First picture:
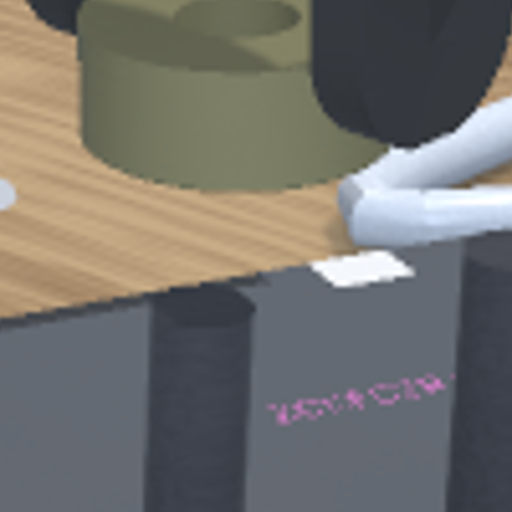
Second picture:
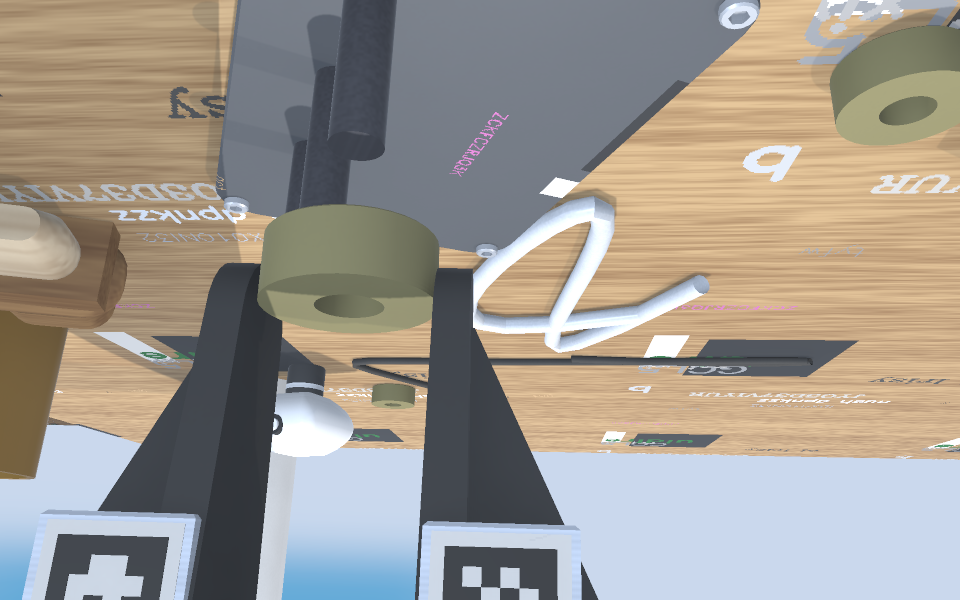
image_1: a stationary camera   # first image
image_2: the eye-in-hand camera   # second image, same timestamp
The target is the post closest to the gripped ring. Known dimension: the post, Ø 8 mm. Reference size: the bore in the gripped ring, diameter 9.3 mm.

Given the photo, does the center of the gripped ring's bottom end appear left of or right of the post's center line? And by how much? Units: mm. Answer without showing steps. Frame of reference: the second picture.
1 mm right

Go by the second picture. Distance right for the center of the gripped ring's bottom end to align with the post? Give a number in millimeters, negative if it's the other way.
-1

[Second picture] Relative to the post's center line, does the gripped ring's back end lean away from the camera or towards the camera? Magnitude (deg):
1° towards

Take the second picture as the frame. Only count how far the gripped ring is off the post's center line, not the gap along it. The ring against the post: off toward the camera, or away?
away

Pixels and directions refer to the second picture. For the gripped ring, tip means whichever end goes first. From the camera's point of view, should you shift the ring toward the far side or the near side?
The near side

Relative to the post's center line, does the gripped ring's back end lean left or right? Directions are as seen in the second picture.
right
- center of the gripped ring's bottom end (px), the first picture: (236, 133)
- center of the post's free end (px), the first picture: (202, 306)
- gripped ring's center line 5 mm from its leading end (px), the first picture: (237, 70)
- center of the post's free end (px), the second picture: (356, 146)
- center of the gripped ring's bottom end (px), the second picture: (353, 242)
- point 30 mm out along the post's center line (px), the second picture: (336, 354)
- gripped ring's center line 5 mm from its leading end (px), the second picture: (351, 276)
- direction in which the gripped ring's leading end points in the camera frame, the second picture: [0.00, -0.94, 0.34]
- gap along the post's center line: 13 mm
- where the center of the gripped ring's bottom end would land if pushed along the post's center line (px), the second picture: (361, 158)
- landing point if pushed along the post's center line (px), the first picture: (229, 292)

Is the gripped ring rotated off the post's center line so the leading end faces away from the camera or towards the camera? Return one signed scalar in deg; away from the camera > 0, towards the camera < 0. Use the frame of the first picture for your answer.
0
